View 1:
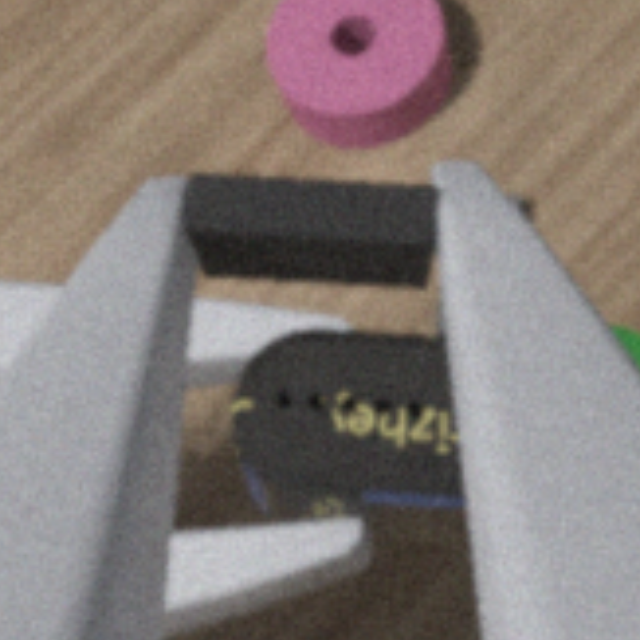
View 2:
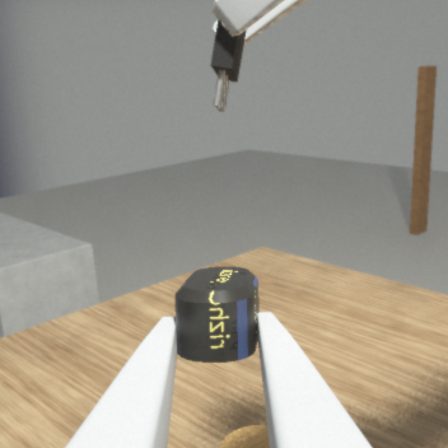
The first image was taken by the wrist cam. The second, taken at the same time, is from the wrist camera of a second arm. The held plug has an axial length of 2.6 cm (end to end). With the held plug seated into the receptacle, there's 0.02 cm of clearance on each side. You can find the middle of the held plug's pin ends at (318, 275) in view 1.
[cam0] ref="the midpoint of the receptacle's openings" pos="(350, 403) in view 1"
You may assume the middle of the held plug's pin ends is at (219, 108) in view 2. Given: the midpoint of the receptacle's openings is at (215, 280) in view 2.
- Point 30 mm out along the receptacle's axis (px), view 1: (340, 295)
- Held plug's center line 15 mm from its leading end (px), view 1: (315, 238)
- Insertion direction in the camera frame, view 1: [0.04, 0.51, 0.86]
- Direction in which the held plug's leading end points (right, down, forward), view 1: [0.01, 0.33, 0.95]
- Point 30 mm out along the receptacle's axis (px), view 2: (211, 153)
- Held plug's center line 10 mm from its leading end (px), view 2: (226, 63)
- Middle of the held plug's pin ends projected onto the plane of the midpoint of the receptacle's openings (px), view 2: (223, 281)
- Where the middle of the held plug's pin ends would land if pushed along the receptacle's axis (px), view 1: (335, 422)
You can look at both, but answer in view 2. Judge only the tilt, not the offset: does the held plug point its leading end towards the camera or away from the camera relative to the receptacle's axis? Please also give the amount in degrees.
Towards, 1°
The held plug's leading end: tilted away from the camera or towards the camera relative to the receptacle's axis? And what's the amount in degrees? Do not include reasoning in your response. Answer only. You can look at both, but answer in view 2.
Towards, 1°
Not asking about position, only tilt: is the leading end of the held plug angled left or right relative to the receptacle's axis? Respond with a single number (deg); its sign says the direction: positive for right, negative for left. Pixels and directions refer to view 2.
-11
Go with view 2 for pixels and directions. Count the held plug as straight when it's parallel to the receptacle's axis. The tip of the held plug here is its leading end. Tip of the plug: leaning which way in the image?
Left
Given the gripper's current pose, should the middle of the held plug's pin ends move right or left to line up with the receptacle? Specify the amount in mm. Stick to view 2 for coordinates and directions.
Left, 2 mm
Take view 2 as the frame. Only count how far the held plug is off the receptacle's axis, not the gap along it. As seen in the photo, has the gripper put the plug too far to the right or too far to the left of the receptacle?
It has put it too far to the right.
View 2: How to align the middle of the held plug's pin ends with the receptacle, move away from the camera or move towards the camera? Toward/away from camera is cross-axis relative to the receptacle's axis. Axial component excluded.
Away
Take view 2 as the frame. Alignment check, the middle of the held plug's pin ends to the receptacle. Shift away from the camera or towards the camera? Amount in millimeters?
Away, 2 mm
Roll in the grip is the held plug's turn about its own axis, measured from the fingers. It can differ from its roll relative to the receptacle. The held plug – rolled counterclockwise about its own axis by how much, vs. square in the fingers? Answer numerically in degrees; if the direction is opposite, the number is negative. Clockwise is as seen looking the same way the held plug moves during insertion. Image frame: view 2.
-6
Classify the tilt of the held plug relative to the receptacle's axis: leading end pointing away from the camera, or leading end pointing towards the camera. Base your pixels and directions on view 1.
Away
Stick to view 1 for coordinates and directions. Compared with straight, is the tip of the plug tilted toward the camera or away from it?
The tip is tilted 11° away from the camera.
